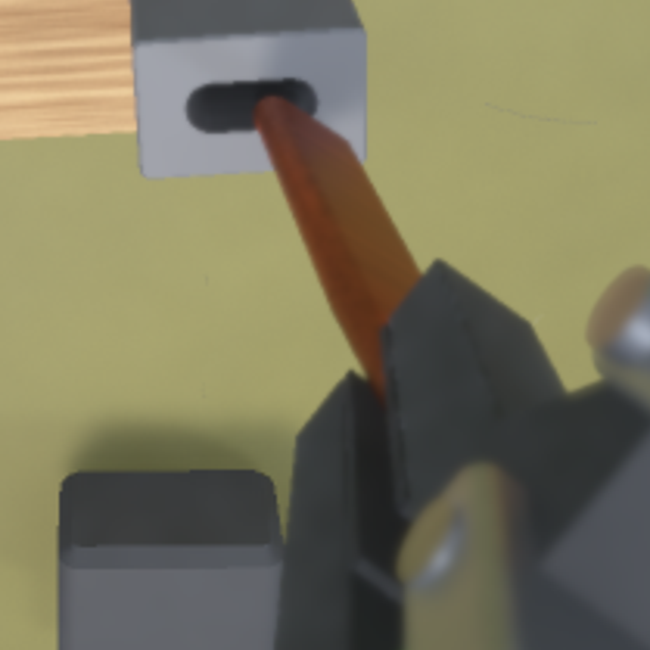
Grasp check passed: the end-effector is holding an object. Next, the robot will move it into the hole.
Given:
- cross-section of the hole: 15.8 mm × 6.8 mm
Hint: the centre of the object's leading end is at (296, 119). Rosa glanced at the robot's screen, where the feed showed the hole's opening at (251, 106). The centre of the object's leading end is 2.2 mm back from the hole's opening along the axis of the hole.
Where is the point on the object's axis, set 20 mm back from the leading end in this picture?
(334, 199)
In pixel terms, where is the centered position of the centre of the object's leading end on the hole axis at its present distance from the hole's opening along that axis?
(253, 115)
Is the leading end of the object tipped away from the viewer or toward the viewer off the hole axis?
away
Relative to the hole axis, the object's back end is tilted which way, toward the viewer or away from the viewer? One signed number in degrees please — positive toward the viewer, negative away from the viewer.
4
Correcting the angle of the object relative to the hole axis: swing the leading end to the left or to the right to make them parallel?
right
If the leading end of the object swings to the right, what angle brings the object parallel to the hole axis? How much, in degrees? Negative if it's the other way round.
5
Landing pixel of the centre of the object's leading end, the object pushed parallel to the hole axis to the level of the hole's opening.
(293, 110)
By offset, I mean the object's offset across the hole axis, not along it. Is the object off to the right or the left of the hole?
It's off to the right.
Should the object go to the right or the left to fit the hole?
It should go to the left.
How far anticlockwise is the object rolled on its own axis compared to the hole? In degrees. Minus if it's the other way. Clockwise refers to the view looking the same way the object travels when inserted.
-38
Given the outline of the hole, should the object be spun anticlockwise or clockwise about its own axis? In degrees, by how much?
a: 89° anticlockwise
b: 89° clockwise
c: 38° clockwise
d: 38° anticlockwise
d
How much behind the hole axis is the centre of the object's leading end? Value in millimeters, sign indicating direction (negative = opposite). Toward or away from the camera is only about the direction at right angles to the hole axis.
1.8
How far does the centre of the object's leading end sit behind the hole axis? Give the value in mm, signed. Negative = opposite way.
1.8
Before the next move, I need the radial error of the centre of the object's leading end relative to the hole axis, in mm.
5.0
